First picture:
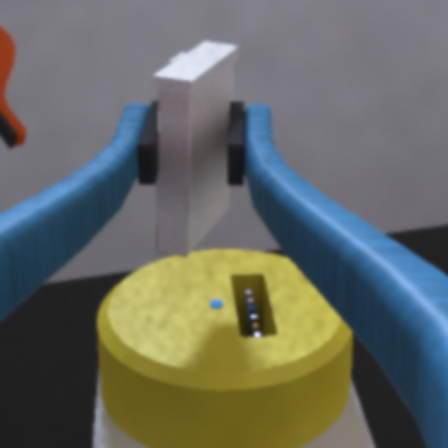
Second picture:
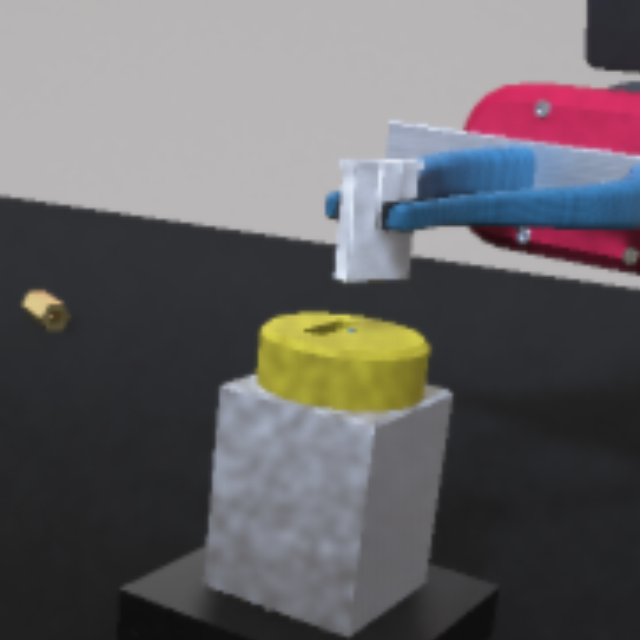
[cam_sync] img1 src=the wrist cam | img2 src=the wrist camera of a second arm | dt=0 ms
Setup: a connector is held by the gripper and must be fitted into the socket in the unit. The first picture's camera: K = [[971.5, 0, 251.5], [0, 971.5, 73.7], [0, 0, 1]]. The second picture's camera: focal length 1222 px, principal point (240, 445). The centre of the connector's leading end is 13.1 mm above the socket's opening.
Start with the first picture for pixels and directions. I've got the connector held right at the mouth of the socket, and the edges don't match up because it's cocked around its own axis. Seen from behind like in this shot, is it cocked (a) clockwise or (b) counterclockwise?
a
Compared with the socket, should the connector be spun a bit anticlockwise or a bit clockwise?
anticlockwise
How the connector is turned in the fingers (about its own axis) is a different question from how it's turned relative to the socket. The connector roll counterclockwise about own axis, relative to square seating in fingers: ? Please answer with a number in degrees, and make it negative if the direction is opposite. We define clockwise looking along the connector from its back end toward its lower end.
-18.1
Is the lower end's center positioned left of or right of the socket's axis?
left
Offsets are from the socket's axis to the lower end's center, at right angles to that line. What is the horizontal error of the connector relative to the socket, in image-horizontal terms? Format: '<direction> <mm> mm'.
left 9.0 mm
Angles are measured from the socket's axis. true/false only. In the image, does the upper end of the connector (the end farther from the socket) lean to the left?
false
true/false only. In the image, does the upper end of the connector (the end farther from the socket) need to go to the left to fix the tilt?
true
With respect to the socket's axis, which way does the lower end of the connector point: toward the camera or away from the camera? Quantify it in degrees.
toward, 0.3 degrees
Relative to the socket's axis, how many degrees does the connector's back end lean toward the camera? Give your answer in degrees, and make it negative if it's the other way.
-0.3
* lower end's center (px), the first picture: (193, 229)
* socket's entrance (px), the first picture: (252, 303)
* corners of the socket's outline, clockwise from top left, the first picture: (229, 275), (263, 273), (278, 335), (240, 337)
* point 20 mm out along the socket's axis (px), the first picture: (254, 185)
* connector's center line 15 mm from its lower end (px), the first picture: (196, 135)
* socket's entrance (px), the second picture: (331, 327)
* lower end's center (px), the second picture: (371, 278)
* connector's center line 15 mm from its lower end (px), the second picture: (377, 212)
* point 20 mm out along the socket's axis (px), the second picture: (340, 242)
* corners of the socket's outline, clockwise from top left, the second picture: (300, 330), (340, 319), (360, 324), (321, 335)
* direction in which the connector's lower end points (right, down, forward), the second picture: [-0.06, 0.95, 0.30]
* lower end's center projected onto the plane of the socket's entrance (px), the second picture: (365, 335)
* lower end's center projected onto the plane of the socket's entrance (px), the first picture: (194, 306)
